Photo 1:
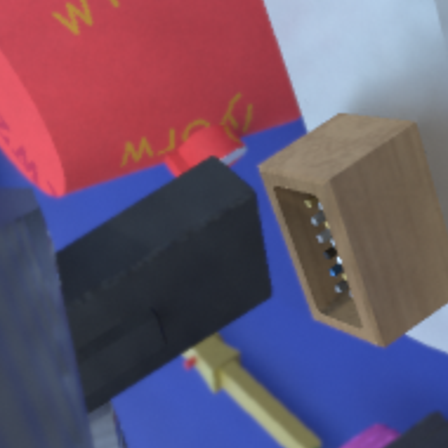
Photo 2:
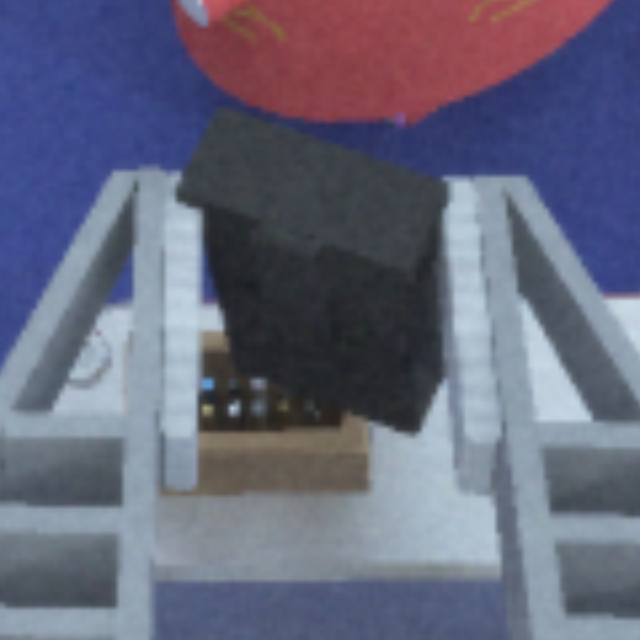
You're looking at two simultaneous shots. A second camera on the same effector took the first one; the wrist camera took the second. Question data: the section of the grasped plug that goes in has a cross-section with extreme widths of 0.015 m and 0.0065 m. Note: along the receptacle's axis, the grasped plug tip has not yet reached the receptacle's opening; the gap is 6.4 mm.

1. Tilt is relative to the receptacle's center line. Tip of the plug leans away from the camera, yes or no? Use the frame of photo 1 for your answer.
No

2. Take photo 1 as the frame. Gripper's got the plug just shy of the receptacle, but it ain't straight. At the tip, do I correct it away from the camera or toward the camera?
Away

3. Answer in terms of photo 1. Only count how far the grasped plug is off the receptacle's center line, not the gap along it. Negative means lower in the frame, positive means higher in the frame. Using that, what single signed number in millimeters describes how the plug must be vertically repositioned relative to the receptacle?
-6.1 mm

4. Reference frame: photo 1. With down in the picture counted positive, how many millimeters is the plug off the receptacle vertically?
-6.1 mm

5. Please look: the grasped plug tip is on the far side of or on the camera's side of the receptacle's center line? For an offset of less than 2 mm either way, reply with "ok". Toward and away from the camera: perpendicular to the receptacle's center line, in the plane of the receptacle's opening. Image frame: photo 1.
Camera's side

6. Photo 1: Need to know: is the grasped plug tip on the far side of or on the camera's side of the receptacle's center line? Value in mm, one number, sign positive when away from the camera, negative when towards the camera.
-4.5

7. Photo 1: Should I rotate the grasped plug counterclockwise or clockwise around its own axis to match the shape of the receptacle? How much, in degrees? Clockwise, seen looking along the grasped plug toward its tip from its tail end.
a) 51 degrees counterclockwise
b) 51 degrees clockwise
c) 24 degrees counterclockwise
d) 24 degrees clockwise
c

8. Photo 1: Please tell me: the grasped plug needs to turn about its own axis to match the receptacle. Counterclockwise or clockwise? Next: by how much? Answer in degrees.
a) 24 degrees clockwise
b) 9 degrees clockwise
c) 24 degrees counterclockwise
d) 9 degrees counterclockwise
c

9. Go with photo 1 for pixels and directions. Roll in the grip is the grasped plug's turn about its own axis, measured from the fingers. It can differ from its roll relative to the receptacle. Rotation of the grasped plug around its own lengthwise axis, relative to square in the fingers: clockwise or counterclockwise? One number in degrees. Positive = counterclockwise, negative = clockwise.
-25
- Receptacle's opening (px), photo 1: (318, 257)
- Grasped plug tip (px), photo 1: (245, 227)
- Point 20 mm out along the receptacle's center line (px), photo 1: (151, 371)
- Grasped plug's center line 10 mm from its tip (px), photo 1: (153, 285)
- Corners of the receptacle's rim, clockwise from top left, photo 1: (271, 184), (318, 195), (364, 330), (318, 312)
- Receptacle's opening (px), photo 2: (244, 389)
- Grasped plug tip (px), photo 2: (339, 367)
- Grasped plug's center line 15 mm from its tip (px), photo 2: (324, 270)
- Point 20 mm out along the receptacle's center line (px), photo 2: (224, 292)
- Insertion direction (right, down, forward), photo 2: [0.08, 0.47, 0.88]
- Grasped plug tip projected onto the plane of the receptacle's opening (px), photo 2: (342, 396)
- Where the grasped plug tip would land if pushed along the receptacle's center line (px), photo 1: (299, 191)
